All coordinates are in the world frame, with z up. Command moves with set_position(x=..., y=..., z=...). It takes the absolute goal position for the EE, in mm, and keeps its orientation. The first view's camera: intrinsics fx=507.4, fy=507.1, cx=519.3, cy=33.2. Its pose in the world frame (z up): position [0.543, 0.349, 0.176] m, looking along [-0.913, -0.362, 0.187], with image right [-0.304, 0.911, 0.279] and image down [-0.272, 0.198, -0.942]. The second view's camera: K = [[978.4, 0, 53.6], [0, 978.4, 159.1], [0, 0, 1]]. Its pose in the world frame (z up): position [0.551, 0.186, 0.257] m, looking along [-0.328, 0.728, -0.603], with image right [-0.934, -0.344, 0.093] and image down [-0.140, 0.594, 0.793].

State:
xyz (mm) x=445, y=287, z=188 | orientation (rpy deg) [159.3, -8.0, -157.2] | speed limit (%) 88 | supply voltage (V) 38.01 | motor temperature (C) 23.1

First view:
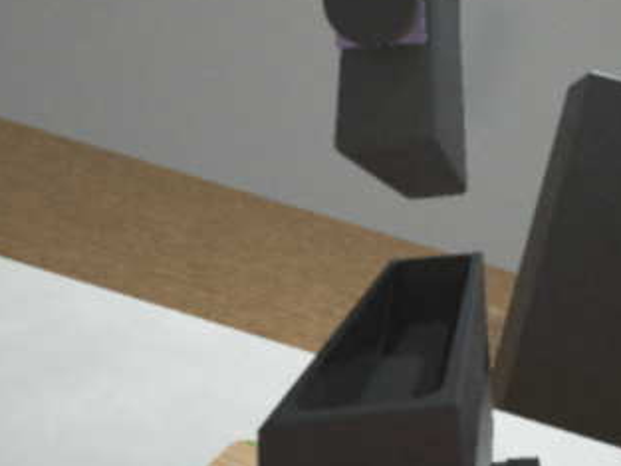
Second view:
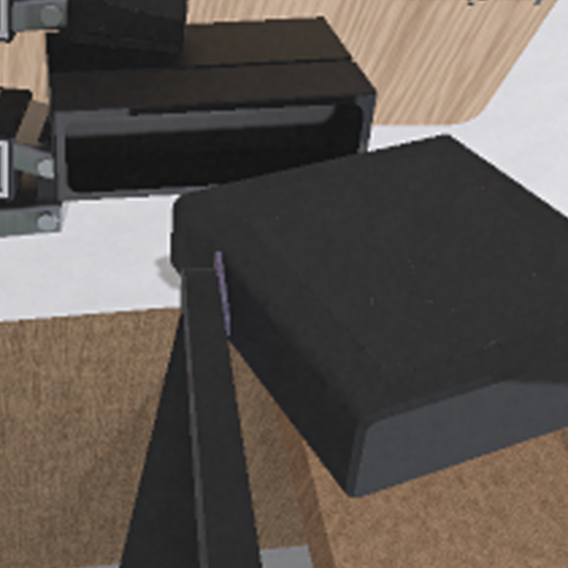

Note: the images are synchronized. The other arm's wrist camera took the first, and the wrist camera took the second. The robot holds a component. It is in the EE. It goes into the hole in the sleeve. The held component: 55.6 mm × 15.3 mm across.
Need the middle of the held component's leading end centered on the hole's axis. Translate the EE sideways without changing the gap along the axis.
set_position(x=458, y=292, z=188)
